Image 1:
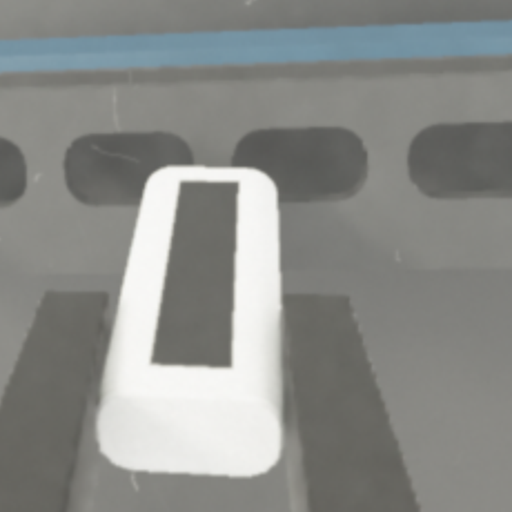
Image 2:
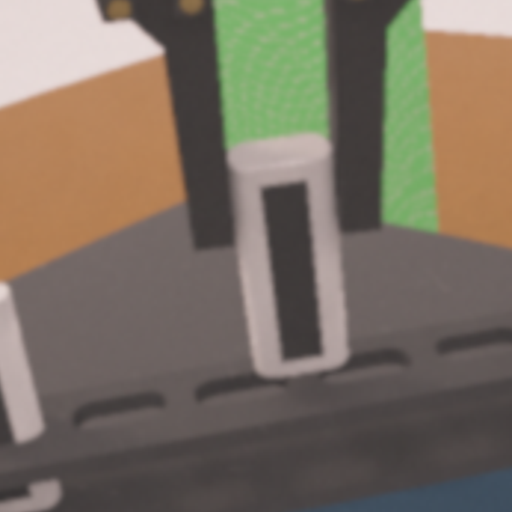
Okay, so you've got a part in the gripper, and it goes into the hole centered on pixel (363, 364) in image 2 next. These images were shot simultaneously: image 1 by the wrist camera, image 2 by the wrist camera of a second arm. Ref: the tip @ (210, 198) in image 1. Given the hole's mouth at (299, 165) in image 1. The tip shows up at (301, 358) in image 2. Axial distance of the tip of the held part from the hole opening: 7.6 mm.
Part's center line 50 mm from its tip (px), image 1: (194, 372)
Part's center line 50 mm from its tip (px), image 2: (282, 195)
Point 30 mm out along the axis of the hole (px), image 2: (353, 262)
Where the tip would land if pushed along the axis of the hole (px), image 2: (304, 383)
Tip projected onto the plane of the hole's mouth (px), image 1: (212, 187)
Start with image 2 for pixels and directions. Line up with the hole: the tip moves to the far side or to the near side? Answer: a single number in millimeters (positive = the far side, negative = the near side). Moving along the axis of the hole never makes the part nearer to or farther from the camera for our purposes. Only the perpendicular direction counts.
+6.6
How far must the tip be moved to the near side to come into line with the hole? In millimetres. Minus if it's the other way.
-6.6
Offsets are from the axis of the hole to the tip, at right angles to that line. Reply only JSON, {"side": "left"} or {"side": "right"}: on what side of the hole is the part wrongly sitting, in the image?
{"side": "left"}
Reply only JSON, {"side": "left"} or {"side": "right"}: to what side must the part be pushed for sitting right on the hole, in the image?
{"side": "right"}
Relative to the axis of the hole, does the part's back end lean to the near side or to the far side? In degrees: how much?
Near side, 13 degrees
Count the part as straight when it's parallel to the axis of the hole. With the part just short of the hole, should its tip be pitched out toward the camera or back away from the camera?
Out toward the camera
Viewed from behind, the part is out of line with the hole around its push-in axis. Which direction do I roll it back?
Counterclockwise
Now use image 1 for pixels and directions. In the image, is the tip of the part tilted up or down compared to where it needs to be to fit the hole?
up
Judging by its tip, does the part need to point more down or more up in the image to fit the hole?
down
